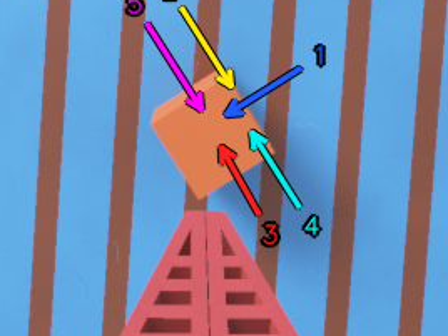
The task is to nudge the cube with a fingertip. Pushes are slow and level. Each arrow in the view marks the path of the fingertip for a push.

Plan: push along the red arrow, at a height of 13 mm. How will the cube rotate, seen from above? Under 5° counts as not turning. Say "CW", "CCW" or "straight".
straight
